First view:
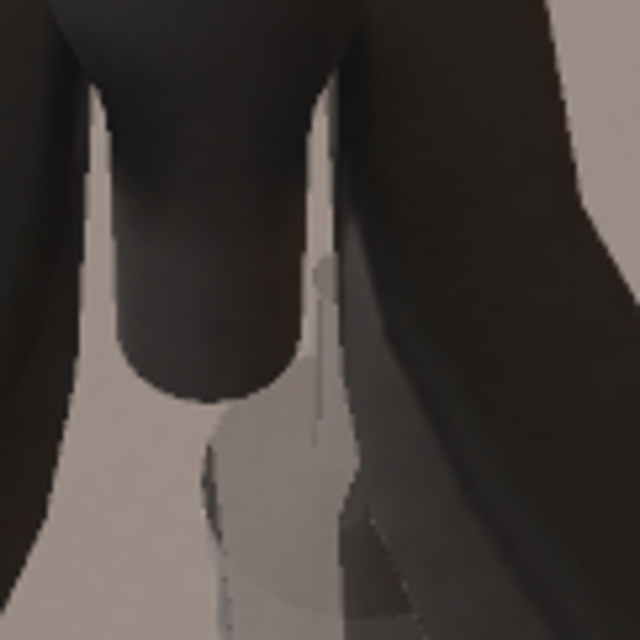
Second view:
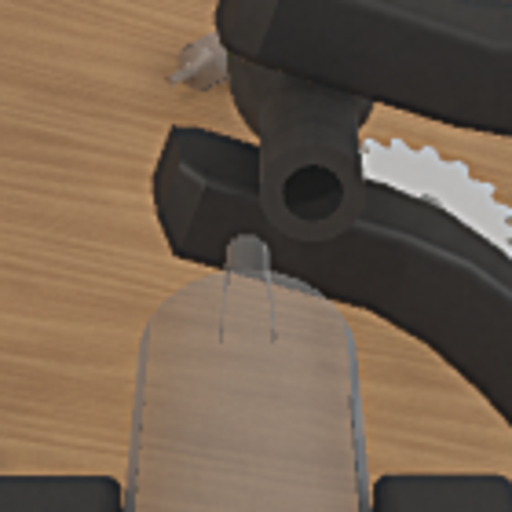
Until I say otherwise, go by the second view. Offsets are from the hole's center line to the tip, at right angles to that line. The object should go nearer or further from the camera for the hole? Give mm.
Nearer, 4.2 mm.

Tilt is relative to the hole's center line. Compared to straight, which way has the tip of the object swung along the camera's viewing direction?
Toward the camera

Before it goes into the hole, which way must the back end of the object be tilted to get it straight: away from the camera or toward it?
The back end must be tilted 4° toward the camera.

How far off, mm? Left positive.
4.6 mm

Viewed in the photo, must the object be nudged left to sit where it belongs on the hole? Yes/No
No

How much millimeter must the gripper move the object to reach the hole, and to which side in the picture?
4.6 mm to the right
